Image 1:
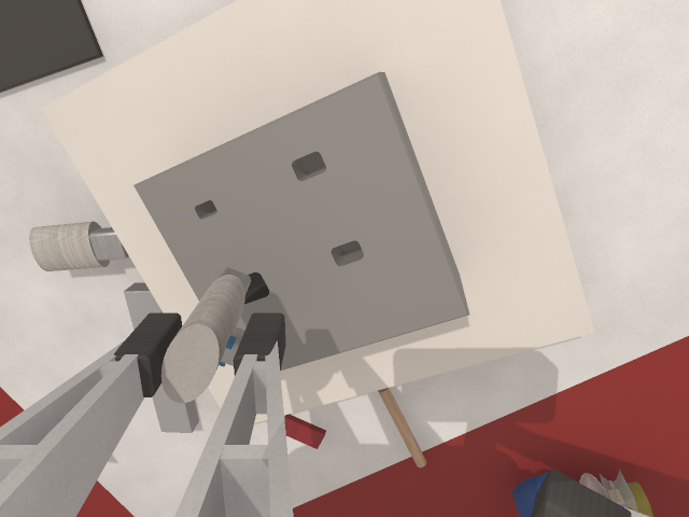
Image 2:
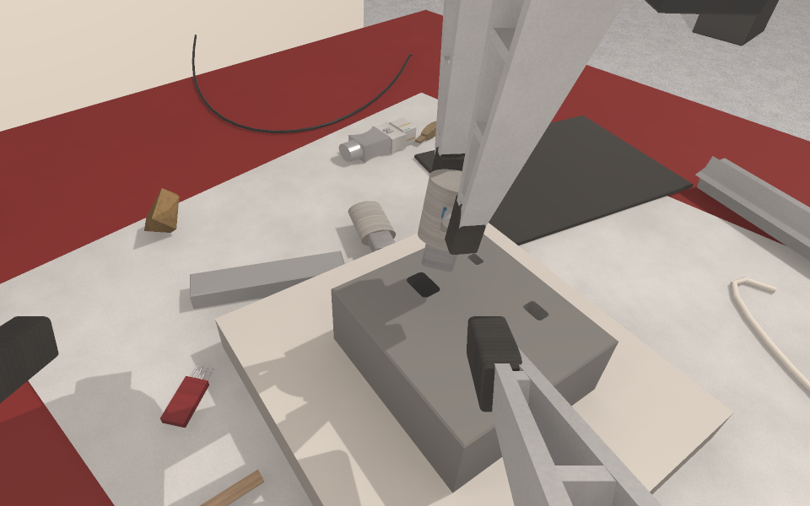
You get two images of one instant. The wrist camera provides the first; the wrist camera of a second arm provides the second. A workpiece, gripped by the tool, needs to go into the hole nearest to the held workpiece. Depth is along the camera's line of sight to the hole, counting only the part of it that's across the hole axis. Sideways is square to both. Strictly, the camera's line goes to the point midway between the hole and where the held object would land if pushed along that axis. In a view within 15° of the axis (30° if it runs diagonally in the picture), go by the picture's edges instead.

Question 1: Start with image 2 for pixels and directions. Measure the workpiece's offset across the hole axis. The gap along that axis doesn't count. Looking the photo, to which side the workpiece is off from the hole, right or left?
Right
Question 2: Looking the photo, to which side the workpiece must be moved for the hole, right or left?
Left
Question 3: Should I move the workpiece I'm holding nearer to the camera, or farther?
I should move it nearer.
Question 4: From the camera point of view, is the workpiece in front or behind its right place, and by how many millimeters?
Behind, 2 mm
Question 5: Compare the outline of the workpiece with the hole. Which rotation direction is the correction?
Clockwise
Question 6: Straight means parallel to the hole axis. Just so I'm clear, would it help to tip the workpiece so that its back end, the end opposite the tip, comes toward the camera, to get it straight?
No
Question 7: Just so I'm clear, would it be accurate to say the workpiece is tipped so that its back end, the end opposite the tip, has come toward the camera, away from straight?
Yes
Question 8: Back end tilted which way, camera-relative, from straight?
Toward the camera.
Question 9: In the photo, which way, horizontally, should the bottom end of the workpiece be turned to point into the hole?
Right
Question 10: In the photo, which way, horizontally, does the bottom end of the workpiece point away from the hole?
Left
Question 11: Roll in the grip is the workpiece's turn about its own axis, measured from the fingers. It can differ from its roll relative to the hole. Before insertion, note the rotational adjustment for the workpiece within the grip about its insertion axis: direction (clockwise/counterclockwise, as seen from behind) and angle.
Counterclockwise, 23°
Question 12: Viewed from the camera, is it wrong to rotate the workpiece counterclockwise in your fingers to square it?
No
